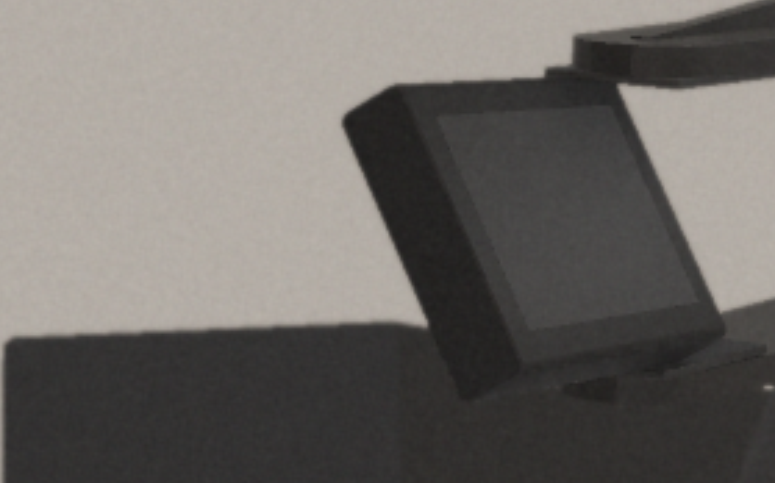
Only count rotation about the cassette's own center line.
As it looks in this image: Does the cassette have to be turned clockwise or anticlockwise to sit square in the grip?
clockwise
